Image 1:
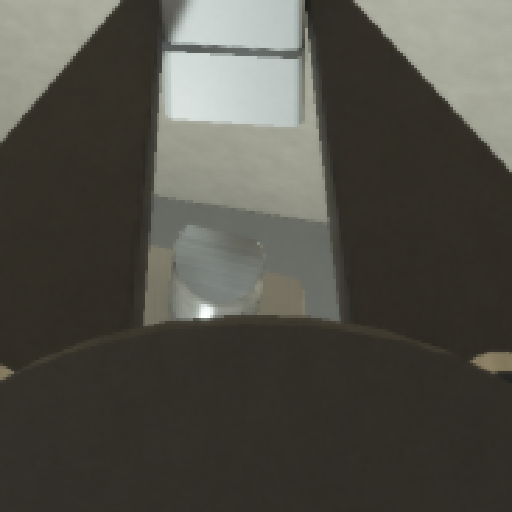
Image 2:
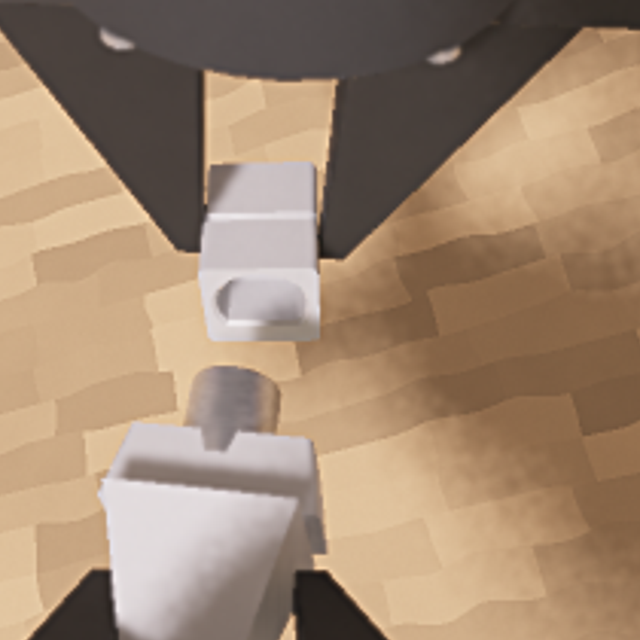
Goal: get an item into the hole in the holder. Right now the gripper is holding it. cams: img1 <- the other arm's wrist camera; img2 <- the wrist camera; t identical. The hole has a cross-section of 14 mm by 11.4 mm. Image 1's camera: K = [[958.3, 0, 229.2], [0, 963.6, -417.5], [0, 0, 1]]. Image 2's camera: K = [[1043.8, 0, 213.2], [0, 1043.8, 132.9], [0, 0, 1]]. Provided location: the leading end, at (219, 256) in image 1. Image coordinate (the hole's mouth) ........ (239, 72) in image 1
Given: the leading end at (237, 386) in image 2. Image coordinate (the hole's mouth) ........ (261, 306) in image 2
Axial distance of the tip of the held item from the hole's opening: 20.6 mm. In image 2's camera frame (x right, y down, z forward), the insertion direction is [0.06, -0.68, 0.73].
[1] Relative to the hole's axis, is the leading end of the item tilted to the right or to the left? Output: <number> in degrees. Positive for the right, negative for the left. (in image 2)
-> 6
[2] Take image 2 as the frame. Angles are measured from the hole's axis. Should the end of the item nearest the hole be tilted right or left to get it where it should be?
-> left
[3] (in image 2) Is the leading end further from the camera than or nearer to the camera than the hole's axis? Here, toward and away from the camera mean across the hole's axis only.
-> Nearer
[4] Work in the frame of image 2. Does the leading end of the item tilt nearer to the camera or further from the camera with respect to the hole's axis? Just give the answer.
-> Nearer
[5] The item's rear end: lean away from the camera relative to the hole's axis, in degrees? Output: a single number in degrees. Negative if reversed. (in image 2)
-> 7
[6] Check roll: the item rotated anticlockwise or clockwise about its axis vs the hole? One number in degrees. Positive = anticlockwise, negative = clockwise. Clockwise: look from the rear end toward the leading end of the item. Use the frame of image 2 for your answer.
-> 3
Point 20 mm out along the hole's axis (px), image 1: (240, 194)
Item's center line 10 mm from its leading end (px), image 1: (212, 307)
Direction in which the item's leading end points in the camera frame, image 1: [0.10, -0.93, -0.35]
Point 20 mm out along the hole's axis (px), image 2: (256, 419)
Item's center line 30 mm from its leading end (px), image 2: (196, 620)
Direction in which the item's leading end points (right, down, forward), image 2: [0.17, -0.76, 0.63]
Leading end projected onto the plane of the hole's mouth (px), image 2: (243, 268)
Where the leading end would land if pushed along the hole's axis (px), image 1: (216, 123)
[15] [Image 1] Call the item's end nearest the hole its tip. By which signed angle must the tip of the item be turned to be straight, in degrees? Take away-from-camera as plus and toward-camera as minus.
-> +7°
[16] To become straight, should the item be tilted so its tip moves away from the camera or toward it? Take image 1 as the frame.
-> It should be tilted so its tip moves away from the camera.
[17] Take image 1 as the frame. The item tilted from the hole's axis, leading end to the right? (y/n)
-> Yes
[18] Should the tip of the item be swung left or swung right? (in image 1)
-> It should be swung left.
